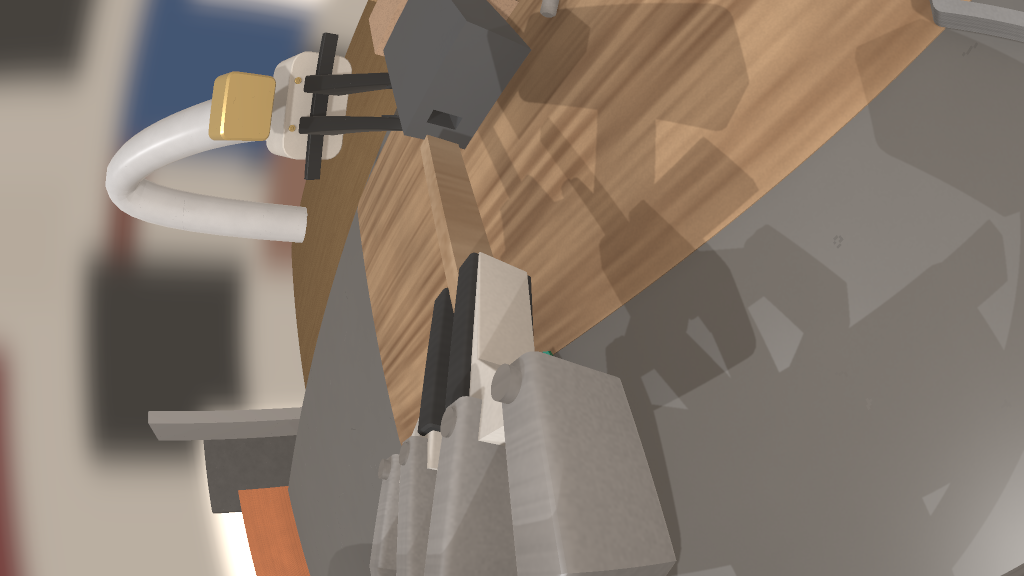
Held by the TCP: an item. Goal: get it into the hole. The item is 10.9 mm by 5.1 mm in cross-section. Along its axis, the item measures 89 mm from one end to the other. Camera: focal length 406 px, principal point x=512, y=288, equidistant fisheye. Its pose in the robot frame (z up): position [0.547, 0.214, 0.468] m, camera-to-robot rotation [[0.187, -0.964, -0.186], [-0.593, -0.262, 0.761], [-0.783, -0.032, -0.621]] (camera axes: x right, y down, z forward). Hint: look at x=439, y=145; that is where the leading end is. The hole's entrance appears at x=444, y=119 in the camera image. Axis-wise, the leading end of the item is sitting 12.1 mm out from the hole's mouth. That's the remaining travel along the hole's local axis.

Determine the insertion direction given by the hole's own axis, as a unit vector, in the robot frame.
[0.65, 0.76, 0.00]
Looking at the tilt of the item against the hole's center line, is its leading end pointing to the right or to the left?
right
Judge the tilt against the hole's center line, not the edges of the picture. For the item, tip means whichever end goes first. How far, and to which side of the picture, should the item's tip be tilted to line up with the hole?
3° to the left
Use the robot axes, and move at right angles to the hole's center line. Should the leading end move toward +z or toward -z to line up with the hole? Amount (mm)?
3.7 mm -z
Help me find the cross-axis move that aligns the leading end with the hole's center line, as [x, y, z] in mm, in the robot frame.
[2.0, -1.7, -3.7]
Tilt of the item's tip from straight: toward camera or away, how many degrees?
Away, 5°
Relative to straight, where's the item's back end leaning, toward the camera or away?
It's leaning toward the camera.
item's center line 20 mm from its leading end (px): x=449, y=185
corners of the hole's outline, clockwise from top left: x=433, y=109, x=462, y=117, x=455, y=129, x=426, y=122
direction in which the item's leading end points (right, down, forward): [-0.26, -0.80, 0.54]
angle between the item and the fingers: 17°
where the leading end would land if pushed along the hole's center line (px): x=431, y=123
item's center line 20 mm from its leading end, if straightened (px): x=454, y=188
